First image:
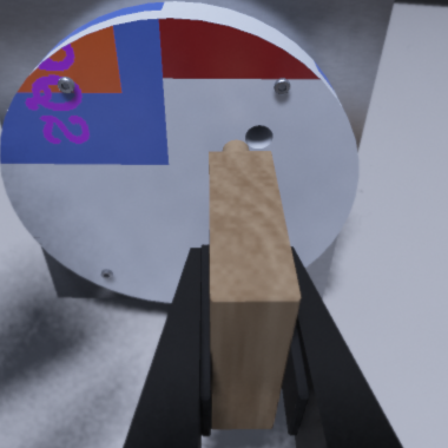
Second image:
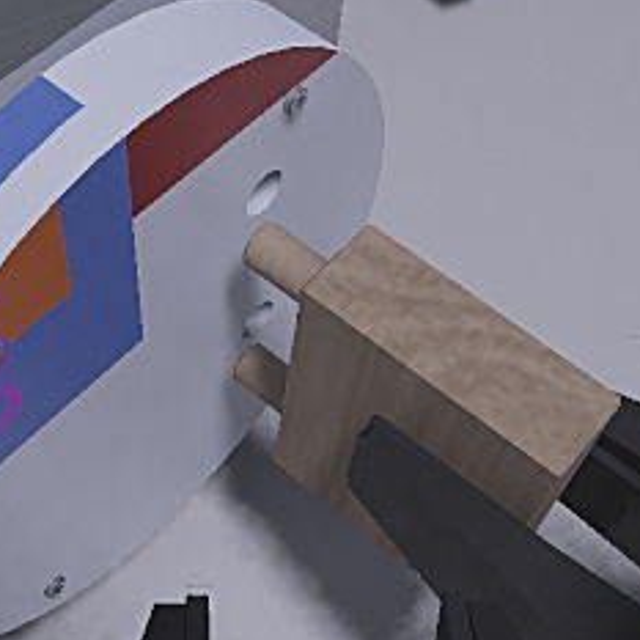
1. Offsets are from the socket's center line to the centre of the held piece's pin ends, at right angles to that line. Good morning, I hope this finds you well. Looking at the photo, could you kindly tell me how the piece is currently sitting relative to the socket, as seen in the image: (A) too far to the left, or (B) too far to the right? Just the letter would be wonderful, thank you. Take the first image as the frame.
A
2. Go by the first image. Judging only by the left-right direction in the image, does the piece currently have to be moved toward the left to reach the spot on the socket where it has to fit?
No
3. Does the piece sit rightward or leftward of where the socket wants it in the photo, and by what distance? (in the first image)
Leftward, 7 mm
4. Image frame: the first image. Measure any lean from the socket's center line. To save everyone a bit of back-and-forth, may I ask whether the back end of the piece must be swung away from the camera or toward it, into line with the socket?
Toward
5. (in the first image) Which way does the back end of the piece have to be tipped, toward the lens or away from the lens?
Toward the lens
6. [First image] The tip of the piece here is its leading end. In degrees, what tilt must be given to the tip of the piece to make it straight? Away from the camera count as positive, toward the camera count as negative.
+2°
